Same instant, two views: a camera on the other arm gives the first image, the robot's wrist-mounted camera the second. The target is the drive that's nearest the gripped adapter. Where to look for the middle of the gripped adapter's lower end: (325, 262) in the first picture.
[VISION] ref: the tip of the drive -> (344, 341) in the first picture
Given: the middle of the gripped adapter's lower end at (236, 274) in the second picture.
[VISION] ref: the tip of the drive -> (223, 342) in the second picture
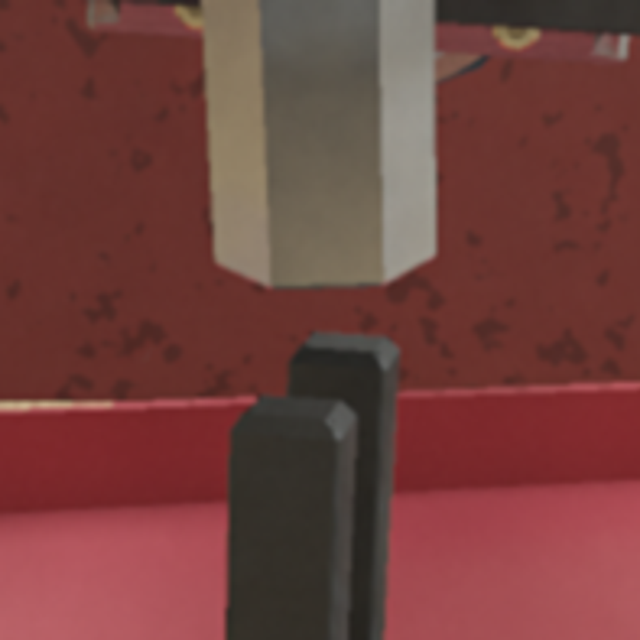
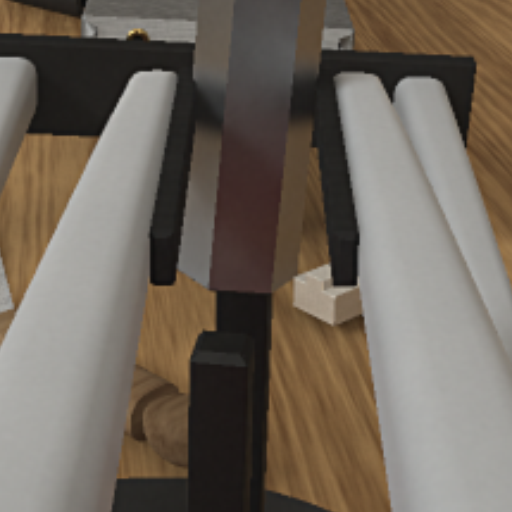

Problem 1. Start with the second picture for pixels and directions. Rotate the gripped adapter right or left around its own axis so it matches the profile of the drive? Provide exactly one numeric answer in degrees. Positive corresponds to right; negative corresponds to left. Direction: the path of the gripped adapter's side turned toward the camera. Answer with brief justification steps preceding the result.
Across its lower end, its midline runs from (179, 271) to (293, 278)
Matched to the drive, that would run from (180, 267) to (293, 282)
So it's rolled about 11° right
So: -11
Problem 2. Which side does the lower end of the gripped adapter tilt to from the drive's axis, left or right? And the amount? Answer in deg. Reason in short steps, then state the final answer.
Lower end at (236, 274)
20 mm back along its center line: (253, 97)
If it were straight, that would be at (241, 101)
The difference has a component of 12.0 px right
At about 9.5 px/mm, that's 12.0 / 9.5 = 1.3 mm
Its top leans asin(1.3 / 20) = 4° that way, so its lower end points left
So: left, 4°
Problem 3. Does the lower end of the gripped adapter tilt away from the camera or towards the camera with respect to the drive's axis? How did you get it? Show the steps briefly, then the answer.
Lower end at (236, 274)
20 mm back along its center line: (253, 97)
If it were straight, that would be at (241, 101)
The difference has a component of 5.6 px away from the camera
At about 2.92 px/mm, that's 5.6 / 2.92 = 1.9 mm
Its top leans asin(1.9 / 20) = 5° that way, so its lower end points towards the camera
So: towards
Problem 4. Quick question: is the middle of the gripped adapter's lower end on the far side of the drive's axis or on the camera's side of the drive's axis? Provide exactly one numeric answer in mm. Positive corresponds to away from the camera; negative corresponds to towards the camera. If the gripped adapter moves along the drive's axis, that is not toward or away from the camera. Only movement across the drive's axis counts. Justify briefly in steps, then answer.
The second picture: lower end at (236, 274), drive at (223, 342)
The first picture: lower end at (325, 262), drive at (344, 341)
Let g be the gap along the axis, d the offset away from the second picture's camera, and s the offset to the right in the second picture
s ≈ 1.3 mm
In the second picture it looks 7.3 mm out along the axis: 0.88 g + 0.48 d = 7.3
In the first picture it looks 4.6 mm out along the axis: 0.98 g - 0.21 d = 4.6
Solving: g = 5.7 mm, d = 4.7 mm
So: 4.7
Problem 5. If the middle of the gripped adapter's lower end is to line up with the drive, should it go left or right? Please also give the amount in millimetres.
left, 1.3 mm
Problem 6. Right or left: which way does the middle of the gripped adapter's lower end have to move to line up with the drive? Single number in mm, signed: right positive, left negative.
-1.3
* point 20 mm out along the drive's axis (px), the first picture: (358, 9)
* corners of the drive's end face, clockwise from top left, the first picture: (310, 330), (391, 336), (379, 352), (296, 346)
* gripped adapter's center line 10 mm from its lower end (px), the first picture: (320, 94)
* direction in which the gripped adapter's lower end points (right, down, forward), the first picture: [0.03, 0.88, 0.47]
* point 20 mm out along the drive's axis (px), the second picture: (227, 168)
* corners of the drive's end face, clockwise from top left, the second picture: (202, 328), (250, 332), (244, 356), (194, 351)
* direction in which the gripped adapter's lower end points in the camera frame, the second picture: [-0.09, 0.97, 0.22]
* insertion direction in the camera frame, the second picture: [-0.03, 0.95, 0.32]
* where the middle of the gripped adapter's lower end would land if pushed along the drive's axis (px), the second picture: (235, 321)
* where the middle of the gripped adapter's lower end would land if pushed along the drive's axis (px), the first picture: (322, 356)
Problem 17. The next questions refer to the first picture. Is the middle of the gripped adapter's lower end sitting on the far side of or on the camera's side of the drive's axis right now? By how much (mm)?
camera's side, 4.7 mm
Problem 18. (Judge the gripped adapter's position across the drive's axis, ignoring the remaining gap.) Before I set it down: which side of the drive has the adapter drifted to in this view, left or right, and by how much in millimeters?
Left, 1.4 millimeters
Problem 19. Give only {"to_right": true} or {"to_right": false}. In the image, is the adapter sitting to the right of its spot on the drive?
{"to_right": false}
